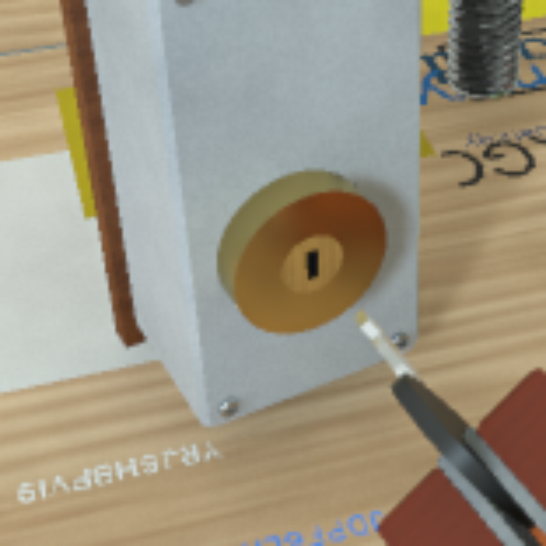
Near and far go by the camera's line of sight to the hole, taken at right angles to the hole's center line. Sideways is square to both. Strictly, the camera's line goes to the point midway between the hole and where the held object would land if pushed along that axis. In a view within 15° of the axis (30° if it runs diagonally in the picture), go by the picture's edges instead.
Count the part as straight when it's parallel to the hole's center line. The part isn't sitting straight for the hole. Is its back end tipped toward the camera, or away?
Toward

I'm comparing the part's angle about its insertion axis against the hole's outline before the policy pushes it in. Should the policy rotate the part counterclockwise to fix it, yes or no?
No.

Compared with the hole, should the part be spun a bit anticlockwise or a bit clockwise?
clockwise
